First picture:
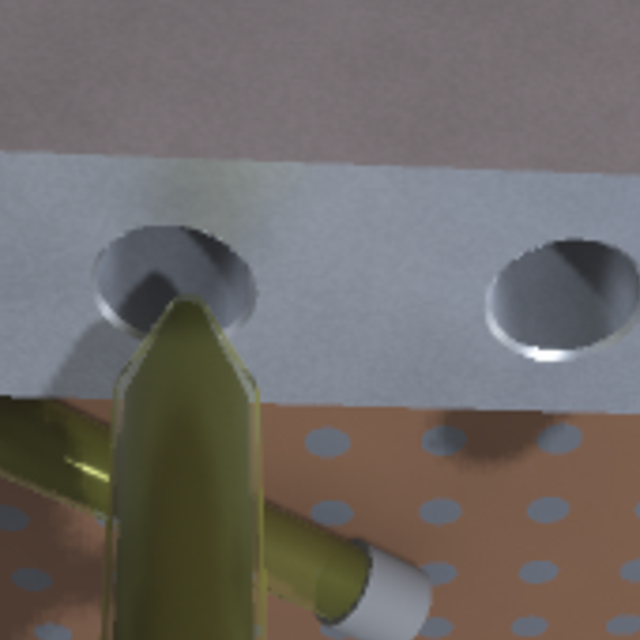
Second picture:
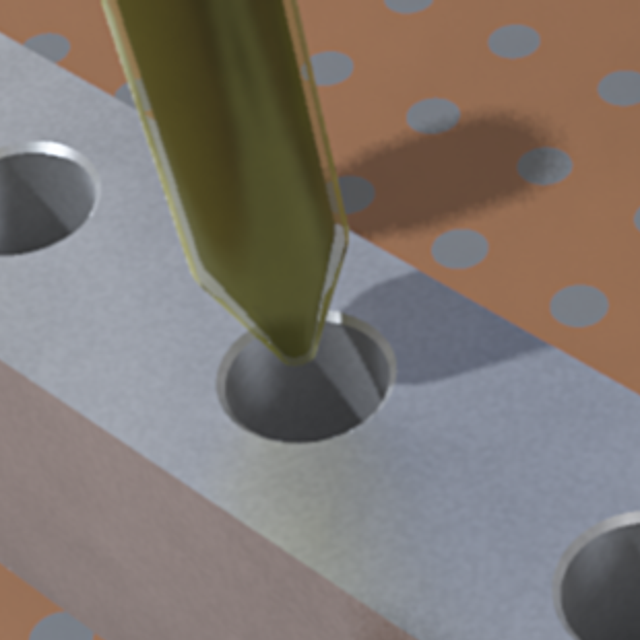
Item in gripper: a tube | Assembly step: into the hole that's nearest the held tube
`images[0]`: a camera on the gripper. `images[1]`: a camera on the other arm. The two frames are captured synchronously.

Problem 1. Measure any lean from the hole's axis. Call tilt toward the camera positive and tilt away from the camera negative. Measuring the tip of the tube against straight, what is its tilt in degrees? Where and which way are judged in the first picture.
-2°
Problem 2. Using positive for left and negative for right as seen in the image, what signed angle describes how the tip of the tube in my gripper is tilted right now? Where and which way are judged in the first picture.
2°
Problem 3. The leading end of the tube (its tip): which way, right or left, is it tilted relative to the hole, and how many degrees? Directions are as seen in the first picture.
Left, 2°
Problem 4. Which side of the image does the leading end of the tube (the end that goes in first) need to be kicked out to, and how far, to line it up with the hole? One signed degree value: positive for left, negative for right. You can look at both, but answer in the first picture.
-2°
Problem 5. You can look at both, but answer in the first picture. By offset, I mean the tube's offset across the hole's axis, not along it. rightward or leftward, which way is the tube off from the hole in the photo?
rightward
